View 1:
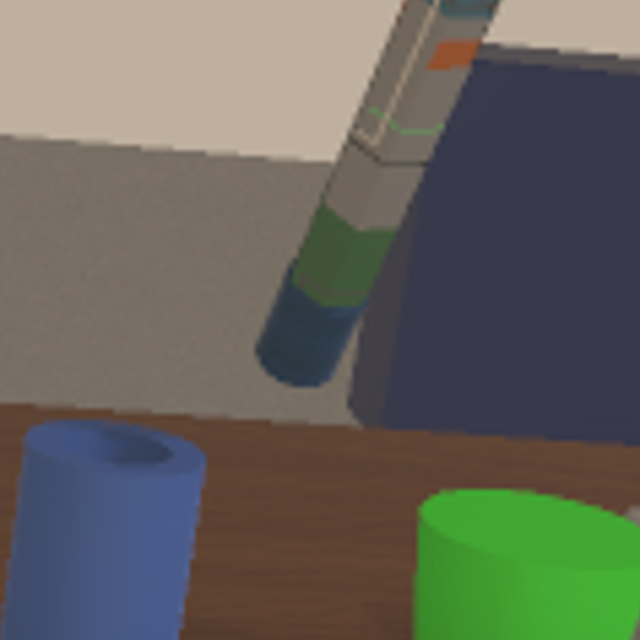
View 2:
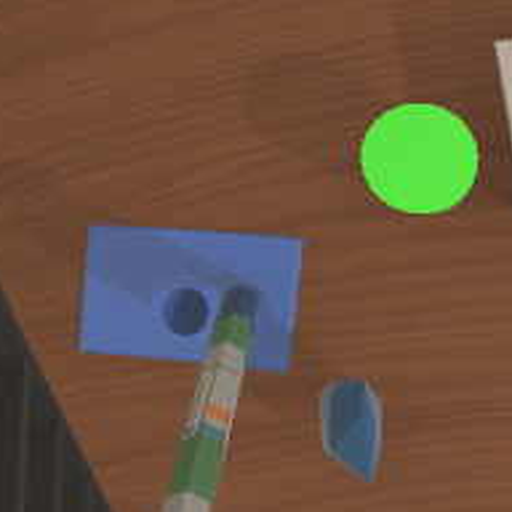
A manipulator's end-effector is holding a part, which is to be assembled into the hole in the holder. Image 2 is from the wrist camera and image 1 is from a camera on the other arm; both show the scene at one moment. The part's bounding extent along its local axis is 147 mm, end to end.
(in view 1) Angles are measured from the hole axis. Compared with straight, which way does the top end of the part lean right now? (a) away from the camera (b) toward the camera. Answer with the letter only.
b
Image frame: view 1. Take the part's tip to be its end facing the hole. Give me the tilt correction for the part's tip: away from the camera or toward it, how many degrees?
Toward the camera, 31°
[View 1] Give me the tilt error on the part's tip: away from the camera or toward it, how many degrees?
Away from the camera, 31°
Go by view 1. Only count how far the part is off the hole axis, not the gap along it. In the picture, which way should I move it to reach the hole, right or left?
left
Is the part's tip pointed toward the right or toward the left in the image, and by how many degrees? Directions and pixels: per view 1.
Toward the left, 9°
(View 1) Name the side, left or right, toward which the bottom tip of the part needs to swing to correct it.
right
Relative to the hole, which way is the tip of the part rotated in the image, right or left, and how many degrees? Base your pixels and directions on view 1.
Left, 9 degrees
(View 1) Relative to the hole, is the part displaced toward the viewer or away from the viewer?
Away from the viewer
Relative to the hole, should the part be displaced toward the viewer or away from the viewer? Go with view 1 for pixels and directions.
Toward the viewer
